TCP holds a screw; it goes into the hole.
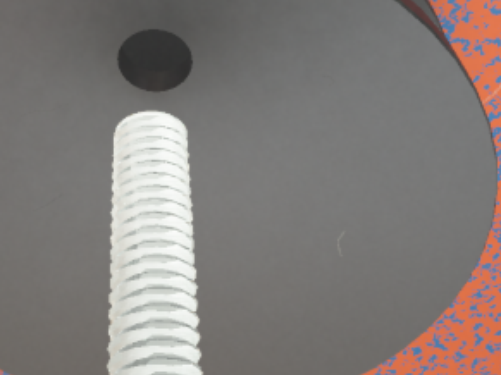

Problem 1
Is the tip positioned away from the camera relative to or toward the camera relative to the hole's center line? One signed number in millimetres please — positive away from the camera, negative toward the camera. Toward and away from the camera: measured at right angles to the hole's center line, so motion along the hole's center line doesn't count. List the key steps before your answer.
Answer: Tip at (150, 131), hole at (154, 61)
Gap along the axis ≈ 9.1 mm
Pushed straight in, it lands at (154, 89)
Its miss has a component of 28.4 px away from the camera
Scale that way ≈ 5.66 px/mm
Offset = 28.4 / 5.66 = 5.0 mm
Answer: 5.0
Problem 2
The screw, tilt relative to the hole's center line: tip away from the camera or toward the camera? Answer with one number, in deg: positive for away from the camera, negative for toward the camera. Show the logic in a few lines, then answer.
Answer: Tip at (150, 131)
20 mm back along its center line: (153, 280)
If it were straight, that would be at (138, 254)
The difference has a component of 29.2 px away from the camera
At about 6.39 px/mm, that's 29.2 / 6.39 = 4.6 mm
Its back end leans asin(4.6 / 20) = 13° that way, so its tip points toward the camera
Answer: -13
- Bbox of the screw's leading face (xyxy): [114, 109, 185, 152]
